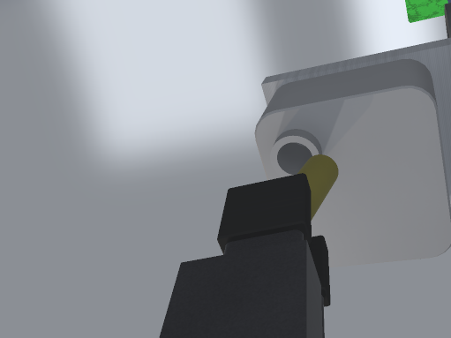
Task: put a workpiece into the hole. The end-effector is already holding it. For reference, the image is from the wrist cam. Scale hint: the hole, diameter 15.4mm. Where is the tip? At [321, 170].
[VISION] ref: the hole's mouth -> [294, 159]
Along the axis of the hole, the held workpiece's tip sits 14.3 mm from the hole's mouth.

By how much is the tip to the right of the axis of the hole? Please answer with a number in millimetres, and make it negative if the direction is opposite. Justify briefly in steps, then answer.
Tip at [321, 170], hole at [294, 159]
Gap along the axis ≈ 14.3 mm
Pushed straight in, it lands at [325, 155]
Its miss has a component of 28.2 px to the right
Scale that way ≈ 2.38 px/mm
Offset = 28.2 / 2.38 = 11.8 mm
Final answer: 11.8

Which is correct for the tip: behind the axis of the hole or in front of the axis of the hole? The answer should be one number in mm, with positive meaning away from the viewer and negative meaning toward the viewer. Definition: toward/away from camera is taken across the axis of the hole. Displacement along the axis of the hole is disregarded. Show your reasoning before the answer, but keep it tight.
Tip at [321, 170], hole at [294, 159]
Gap along the axis ≈ 14.3 mm
Pushed straight in, it lands at [325, 155]
Its miss has a component of 12.5 px toward the viewer
Scale that way ≈ 2.13 px/mm
Offset = 12.5 / 2.13 = 5.9 mm
Final answer: -5.9

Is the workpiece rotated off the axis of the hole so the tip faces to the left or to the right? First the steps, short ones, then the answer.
Tip at [321, 170]
10 mm back along its center line: [314, 180]
If it were straight, that would be at [318, 182]
The difference has a component of 4.1 px to the left
At about 2.64 px/mm, that's 4.1 / 2.64 = 1.6 mm
Its back end leans asin(1.6 / 10) = 9° that way, so its tip points to the right
Final answer: right

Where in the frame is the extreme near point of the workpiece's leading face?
[326, 155]

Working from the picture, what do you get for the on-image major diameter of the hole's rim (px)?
36

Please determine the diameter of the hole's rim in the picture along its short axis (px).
32

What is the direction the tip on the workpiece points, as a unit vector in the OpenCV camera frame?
[0.34, -0.41, 0.85]

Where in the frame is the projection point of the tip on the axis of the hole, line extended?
[289, 174]

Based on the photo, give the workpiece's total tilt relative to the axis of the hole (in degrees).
9
